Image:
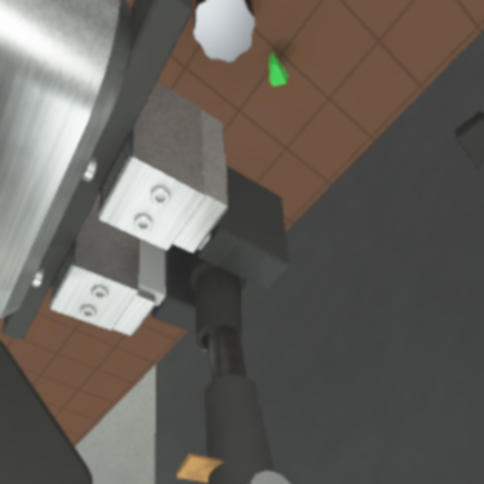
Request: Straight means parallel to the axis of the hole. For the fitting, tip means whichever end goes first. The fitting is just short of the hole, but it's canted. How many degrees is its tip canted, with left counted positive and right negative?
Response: +5°
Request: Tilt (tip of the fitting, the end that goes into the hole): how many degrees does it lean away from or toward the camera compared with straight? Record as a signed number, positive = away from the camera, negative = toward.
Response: 6°
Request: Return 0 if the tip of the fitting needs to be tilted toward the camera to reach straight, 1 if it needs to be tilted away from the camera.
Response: 0
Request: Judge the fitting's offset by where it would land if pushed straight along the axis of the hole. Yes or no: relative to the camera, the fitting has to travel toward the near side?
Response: No
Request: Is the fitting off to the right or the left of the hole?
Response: It's off to the right.
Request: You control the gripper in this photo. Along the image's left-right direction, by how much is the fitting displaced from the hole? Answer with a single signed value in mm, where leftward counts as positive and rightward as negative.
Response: -1.2 mm
